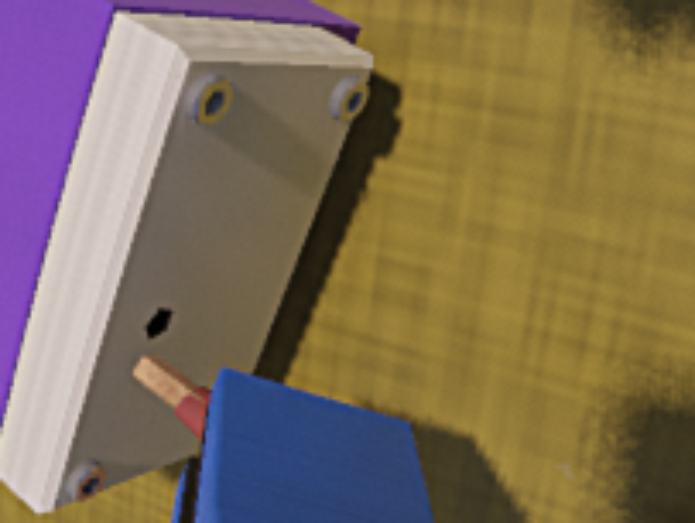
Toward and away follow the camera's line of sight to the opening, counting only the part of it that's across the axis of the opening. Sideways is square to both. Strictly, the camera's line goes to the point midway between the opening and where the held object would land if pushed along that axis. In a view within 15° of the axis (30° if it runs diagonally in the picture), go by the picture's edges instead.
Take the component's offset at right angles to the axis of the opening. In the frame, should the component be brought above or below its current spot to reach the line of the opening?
Above
